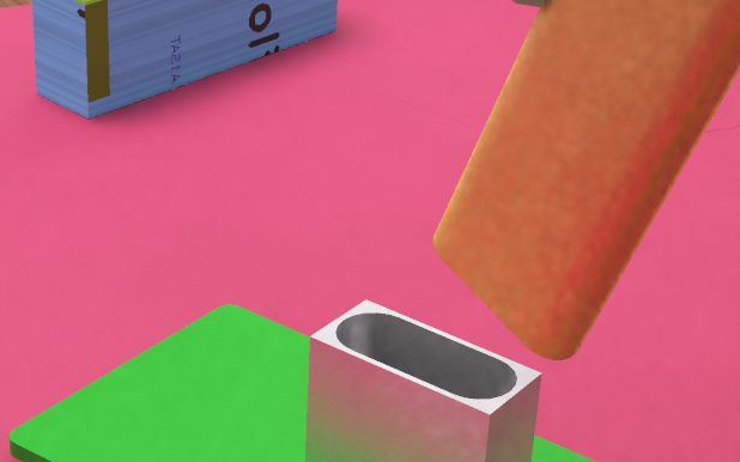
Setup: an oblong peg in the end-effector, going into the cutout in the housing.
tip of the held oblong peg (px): (506, 291)
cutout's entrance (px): (425, 354)
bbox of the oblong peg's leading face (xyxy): [432, 224, 579, 359]
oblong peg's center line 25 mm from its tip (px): (556, 193)
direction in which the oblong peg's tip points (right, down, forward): [-0.37, 0.65, 0.66]
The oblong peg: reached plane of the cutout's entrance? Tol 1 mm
no
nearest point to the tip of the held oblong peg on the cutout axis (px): (432, 272)
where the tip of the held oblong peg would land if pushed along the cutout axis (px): (497, 372)
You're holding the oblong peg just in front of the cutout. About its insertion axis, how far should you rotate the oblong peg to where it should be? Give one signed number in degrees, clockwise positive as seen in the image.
-10°
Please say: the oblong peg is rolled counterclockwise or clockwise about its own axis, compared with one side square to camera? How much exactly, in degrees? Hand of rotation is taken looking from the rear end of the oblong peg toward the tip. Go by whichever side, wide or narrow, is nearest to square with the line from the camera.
27 degrees clockwise
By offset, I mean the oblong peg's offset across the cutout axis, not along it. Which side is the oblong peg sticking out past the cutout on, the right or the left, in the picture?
right
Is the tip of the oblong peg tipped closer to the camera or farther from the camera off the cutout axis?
farther
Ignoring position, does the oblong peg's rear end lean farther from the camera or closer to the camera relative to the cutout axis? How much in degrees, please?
13 degrees closer
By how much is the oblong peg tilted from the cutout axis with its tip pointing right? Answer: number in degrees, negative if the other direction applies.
-16
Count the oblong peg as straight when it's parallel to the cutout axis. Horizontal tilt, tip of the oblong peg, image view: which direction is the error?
Left
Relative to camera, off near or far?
Near
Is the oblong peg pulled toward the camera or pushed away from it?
pulled
